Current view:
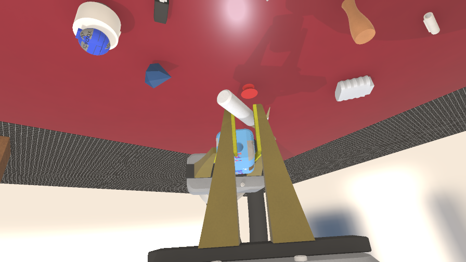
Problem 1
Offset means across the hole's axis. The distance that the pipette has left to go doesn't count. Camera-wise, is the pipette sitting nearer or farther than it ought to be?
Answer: farther
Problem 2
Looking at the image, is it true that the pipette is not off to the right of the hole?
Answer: No
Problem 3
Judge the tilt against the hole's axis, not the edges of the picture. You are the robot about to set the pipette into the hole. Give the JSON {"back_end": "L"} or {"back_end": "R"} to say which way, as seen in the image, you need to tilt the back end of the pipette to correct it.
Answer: {"back_end": "R"}
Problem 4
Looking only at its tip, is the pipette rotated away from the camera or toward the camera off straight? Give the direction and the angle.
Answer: Away from the camera, 5°
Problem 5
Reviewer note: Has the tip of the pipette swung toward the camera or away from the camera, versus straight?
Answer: The tip has swung 5° away from the camera.
